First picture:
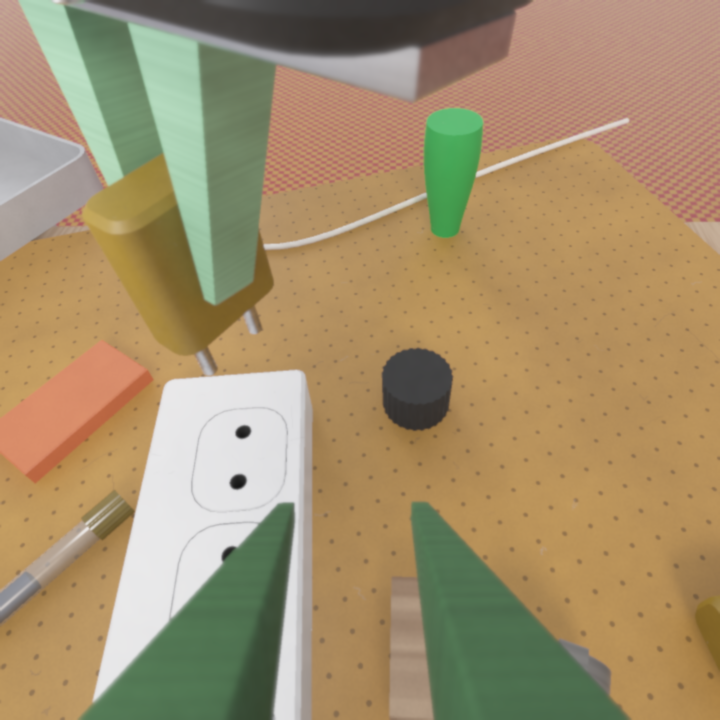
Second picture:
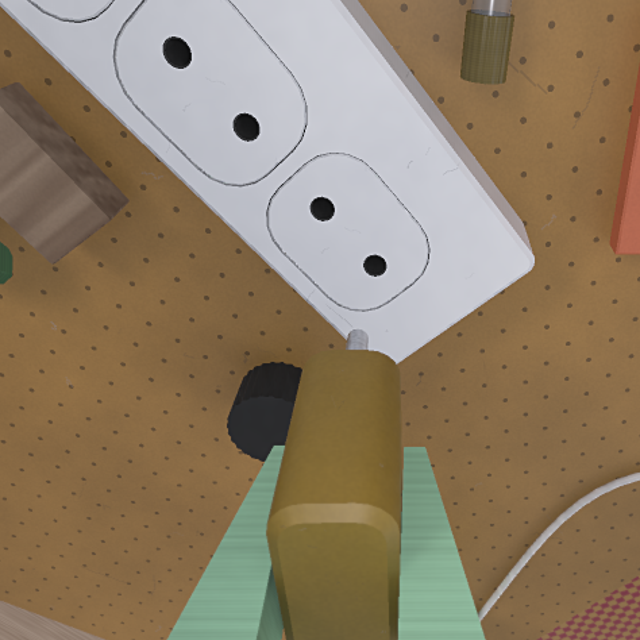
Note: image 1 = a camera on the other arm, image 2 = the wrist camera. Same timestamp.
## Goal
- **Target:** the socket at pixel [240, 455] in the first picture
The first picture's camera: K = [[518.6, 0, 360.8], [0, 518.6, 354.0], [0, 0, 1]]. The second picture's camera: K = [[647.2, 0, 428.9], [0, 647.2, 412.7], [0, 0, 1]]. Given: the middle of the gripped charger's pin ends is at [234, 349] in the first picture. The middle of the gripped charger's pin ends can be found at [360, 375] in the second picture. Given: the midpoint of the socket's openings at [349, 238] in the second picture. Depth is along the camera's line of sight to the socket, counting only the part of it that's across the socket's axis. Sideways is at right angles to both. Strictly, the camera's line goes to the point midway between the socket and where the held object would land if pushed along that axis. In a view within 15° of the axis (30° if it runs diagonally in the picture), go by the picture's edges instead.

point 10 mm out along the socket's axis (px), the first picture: [233, 441]
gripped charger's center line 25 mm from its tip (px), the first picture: [208, 289]
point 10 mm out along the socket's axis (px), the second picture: [345, 255]
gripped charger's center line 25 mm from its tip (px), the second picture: [352, 450]
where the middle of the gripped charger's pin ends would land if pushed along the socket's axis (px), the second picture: [371, 291]
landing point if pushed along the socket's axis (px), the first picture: [260, 418]
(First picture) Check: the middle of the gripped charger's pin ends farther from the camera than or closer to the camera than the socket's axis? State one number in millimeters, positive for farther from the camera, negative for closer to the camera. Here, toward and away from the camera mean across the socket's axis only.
11.0
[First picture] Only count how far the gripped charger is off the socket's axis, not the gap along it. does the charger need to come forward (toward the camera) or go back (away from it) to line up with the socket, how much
forward, 11.0 mm
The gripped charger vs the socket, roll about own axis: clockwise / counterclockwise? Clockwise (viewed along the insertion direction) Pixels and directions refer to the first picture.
clockwise
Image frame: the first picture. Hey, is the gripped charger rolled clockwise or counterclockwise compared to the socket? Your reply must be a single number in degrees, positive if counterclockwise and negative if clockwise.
-40
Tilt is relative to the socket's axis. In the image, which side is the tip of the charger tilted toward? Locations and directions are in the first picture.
Right
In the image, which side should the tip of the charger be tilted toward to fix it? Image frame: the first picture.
Left
